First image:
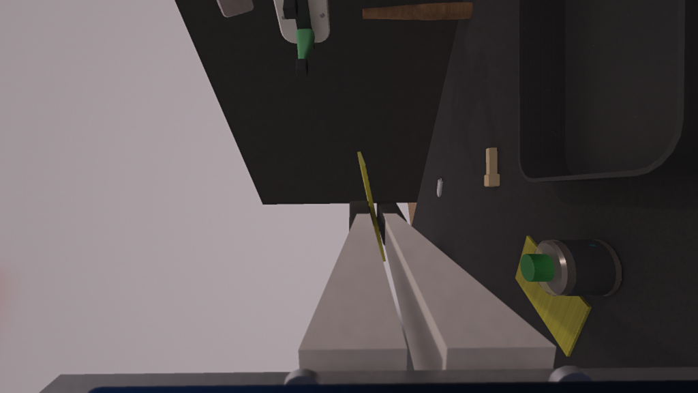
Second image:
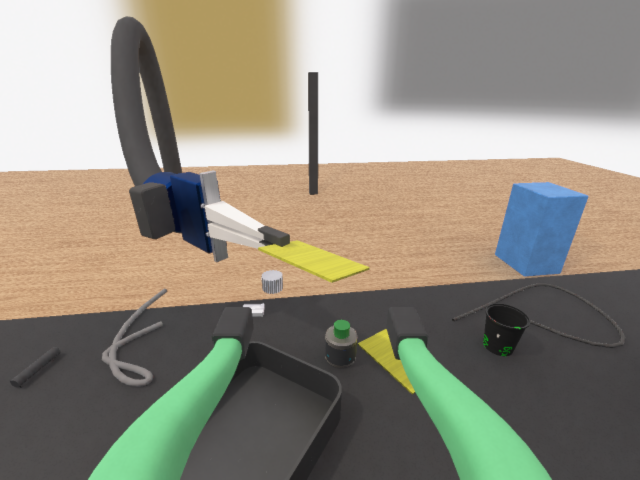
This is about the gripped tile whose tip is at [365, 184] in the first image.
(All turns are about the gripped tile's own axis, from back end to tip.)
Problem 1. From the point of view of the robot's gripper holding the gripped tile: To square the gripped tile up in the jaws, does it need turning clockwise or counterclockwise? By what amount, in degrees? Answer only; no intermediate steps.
12 degrees clockwise
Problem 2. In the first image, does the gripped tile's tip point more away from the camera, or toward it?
Away
